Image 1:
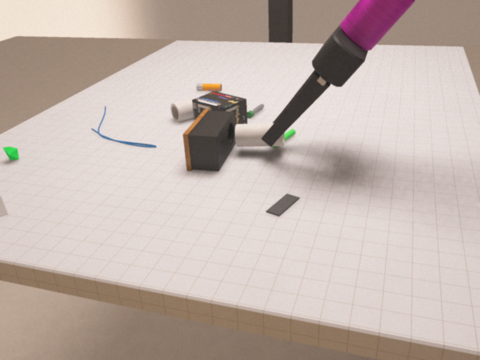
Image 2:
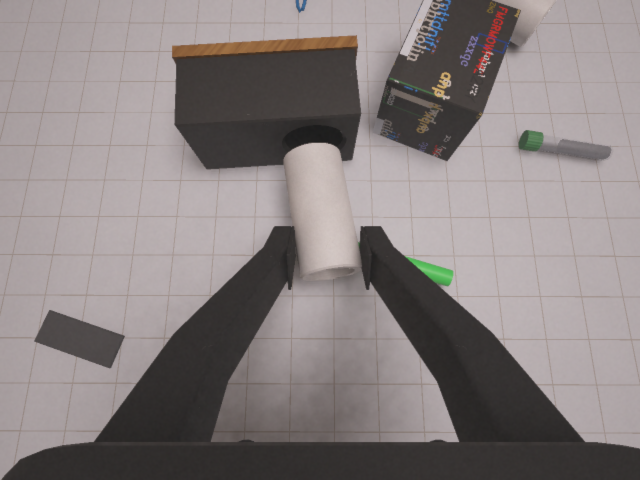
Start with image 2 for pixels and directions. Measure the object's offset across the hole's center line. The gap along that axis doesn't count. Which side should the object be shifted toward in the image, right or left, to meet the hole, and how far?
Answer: Right, 1.9 mm
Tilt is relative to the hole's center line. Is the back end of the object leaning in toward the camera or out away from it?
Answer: toward
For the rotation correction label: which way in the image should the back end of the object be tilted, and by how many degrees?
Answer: Left, 5°
